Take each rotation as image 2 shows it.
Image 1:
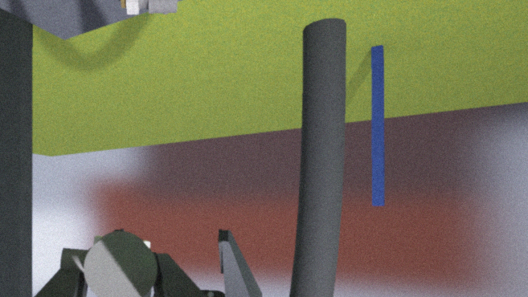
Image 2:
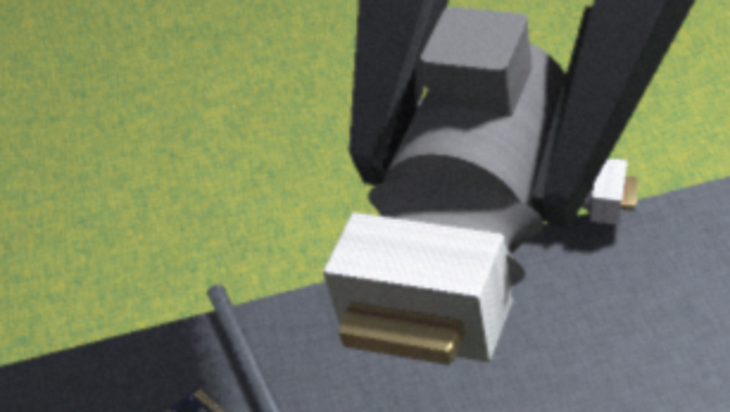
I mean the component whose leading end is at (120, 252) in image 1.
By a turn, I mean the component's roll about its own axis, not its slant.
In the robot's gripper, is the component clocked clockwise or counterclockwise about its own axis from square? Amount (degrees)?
counterclockwise, 5 degrees
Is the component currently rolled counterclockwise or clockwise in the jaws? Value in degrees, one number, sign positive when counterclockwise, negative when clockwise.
5
